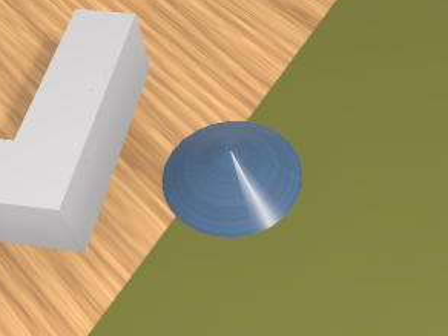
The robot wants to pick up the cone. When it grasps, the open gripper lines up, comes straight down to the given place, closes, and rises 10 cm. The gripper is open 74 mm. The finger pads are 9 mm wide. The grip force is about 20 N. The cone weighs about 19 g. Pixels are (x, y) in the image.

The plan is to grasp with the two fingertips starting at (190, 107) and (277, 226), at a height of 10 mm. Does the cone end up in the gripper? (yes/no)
no
